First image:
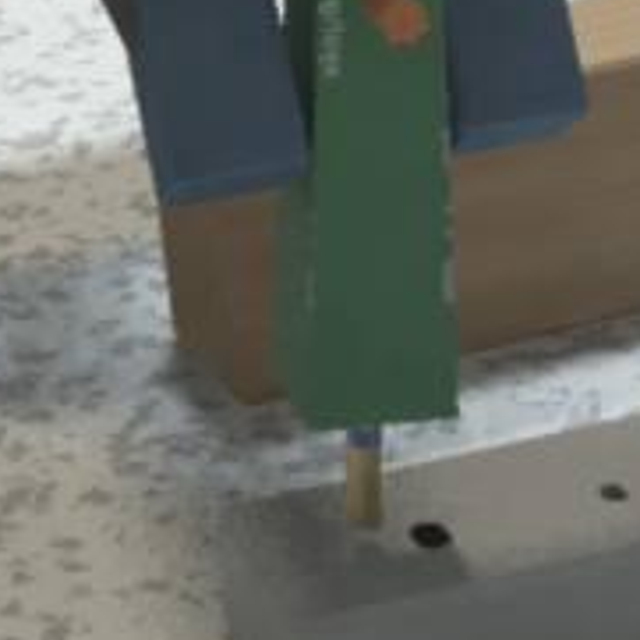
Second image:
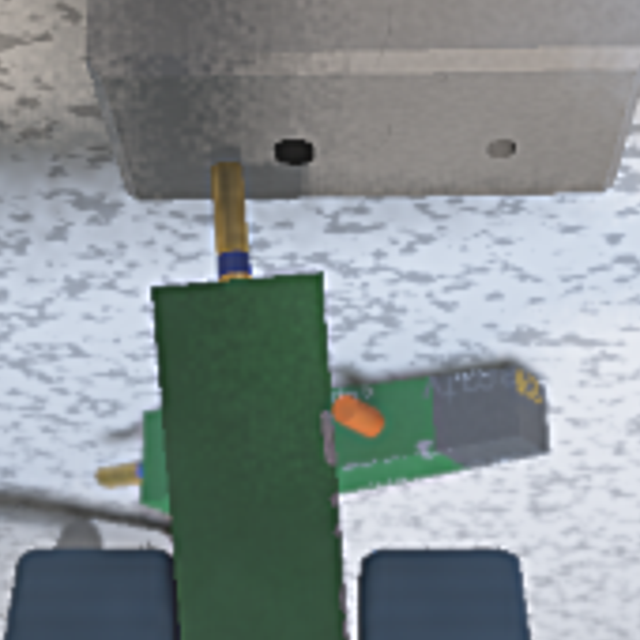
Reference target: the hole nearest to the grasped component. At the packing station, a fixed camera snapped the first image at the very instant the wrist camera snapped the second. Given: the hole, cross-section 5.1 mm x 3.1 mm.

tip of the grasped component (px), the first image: (364, 520)

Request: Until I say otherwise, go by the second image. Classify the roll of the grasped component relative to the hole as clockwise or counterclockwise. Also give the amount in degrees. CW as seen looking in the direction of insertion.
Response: Hard to tell from this view: probably between 24 degrees clockwise and 6 degrees counterclockwise. I'd look again from closer, or from another side.
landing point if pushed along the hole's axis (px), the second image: (226, 147)

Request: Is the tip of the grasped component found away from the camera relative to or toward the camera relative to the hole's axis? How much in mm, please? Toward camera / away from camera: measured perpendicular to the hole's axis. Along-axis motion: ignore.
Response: toward, 0.8 mm
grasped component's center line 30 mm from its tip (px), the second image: (258, 578)

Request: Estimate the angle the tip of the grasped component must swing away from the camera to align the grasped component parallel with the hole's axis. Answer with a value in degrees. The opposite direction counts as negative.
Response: -1
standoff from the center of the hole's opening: 2.2 mm

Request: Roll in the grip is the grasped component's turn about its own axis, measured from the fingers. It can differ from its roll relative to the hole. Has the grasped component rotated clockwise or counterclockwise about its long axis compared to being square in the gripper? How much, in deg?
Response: Unclear from this view: probably between 21 degrees clockwise and 10 degrees counterclockwise. A closer look or another angle would help.
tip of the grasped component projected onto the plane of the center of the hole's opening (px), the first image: (366, 543)
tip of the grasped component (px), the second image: (226, 173)
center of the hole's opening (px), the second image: (294, 152)

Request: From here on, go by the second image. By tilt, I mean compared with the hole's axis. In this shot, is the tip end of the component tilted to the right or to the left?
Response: It's tilted to the left.

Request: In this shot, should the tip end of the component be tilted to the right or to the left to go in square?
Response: It should be tilted to the right.
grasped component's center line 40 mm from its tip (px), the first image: (362, 54)
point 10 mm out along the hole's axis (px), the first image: (420, 426)
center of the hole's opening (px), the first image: (430, 535)

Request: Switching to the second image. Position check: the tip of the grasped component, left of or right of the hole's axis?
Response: left

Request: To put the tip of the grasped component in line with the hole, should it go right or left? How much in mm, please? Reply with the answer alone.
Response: right, 5.3 mm

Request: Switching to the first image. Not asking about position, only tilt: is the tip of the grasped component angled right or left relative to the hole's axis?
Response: left
